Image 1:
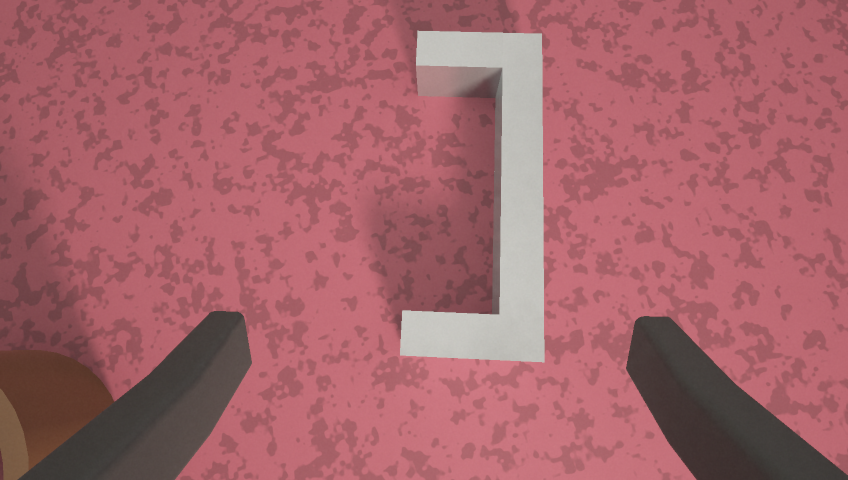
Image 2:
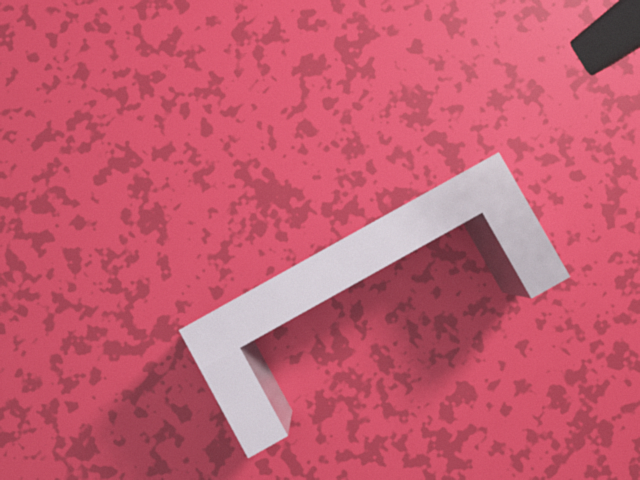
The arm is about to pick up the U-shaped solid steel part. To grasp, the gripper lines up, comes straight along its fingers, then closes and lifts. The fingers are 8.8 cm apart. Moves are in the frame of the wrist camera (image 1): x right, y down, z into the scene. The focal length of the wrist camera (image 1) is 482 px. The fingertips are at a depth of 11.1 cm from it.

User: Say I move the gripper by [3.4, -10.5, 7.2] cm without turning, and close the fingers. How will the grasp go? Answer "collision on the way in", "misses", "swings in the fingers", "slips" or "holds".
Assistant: misses

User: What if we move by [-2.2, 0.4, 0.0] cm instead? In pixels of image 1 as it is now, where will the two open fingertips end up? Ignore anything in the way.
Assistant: [155, 358] and [535, 364]

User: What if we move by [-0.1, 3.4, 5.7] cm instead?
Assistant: [304, 403] and [557, 407]
